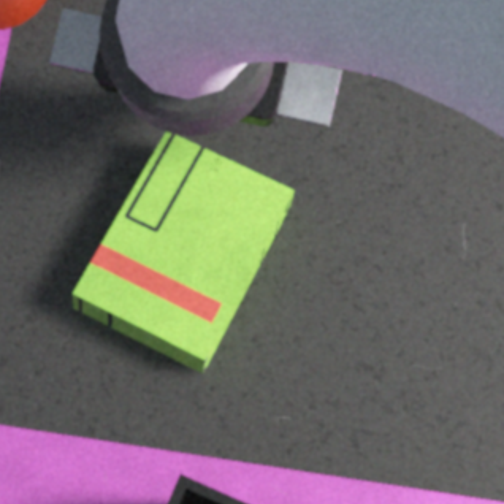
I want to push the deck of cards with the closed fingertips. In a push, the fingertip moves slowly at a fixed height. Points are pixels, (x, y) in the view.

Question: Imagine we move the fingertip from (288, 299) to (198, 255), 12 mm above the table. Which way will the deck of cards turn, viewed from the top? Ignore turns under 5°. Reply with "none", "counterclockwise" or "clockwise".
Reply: none

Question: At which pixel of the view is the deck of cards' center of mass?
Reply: (184, 249)

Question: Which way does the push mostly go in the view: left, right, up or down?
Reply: left
